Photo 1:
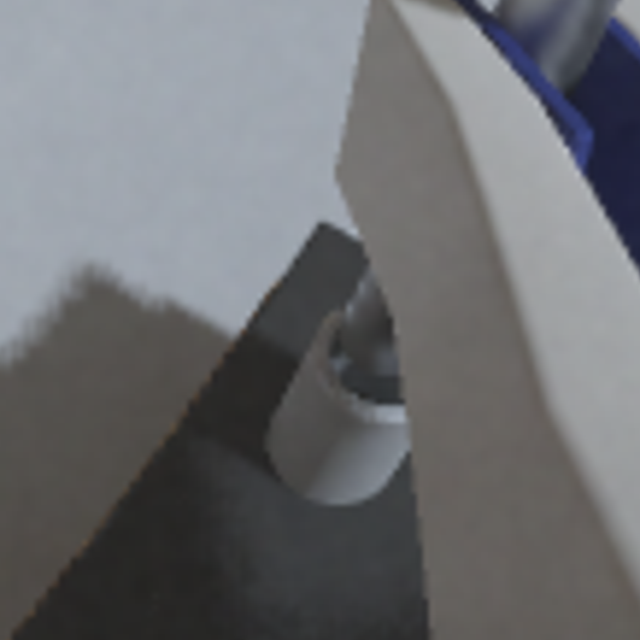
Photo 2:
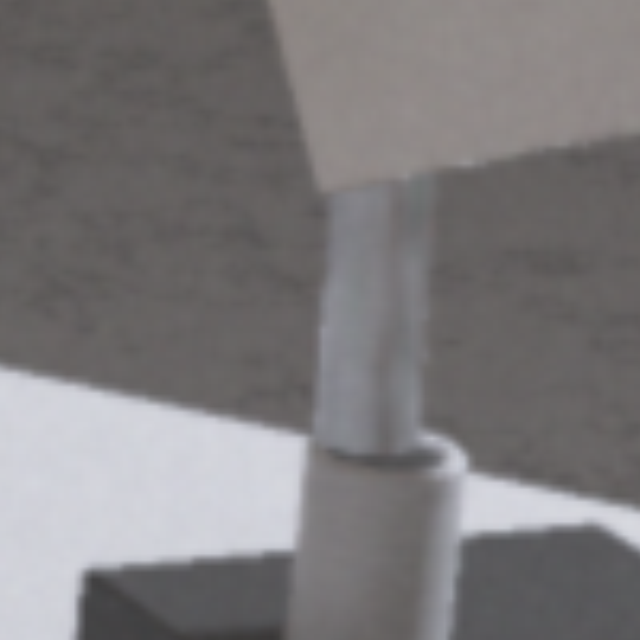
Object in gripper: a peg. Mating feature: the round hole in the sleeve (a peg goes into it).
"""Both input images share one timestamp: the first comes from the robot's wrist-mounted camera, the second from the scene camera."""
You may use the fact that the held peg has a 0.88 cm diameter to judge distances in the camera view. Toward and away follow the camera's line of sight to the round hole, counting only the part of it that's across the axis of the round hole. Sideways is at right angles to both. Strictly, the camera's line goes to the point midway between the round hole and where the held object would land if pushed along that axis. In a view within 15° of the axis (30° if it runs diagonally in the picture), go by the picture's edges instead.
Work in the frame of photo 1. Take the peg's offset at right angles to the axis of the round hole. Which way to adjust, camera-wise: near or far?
Near.

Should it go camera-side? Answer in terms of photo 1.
Yes.

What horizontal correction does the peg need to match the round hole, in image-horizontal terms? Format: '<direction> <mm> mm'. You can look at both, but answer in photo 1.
right 1.2 mm

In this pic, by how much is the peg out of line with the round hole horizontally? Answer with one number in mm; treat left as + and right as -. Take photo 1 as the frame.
+1.2 mm

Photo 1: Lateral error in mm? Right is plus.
-1.2 mm

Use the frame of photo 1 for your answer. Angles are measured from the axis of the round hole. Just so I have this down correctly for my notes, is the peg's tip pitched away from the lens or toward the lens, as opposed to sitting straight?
Toward

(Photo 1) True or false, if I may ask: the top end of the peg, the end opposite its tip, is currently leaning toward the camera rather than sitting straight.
False

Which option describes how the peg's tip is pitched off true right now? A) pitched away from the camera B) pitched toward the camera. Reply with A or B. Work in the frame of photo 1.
B
